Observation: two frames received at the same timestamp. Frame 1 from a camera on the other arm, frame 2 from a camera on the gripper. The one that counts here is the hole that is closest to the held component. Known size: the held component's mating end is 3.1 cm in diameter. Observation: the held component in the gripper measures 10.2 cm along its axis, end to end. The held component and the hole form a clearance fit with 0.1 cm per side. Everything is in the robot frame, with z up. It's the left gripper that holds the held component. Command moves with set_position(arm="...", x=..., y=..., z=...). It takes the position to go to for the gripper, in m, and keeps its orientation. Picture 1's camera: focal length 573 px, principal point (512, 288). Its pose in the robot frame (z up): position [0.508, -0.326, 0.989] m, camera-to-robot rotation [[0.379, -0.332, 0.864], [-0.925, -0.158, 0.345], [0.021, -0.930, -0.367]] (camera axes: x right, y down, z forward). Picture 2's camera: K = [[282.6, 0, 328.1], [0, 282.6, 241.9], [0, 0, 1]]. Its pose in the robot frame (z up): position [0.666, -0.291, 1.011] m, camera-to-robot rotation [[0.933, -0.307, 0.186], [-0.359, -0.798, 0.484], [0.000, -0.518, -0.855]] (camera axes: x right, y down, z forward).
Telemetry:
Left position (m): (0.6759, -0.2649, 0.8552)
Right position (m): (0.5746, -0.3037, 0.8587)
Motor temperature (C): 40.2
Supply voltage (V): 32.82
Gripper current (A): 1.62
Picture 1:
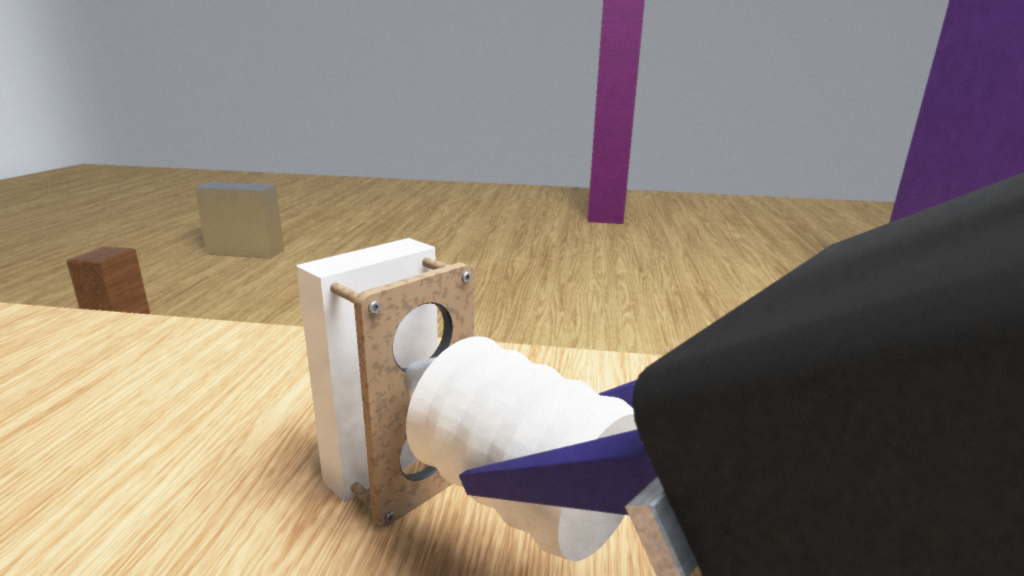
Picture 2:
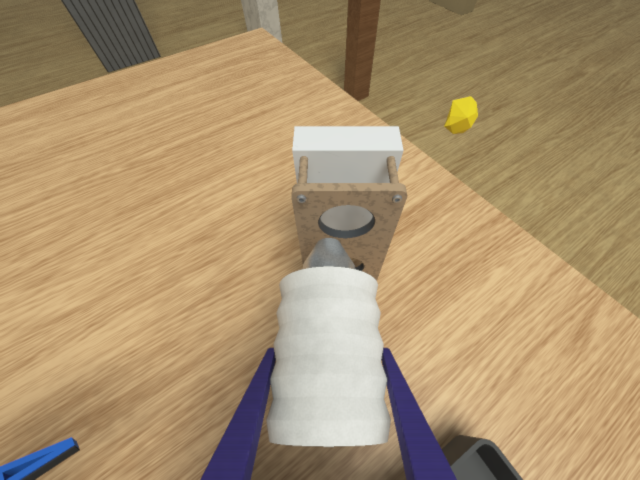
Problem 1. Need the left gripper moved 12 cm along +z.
set_position(arm="left", x=0.6759, y=-0.2649, z=0.9752)
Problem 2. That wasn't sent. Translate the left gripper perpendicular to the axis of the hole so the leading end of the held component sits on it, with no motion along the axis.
set_position(arm="left", x=0.6861, y=-0.2688, z=0.8668)
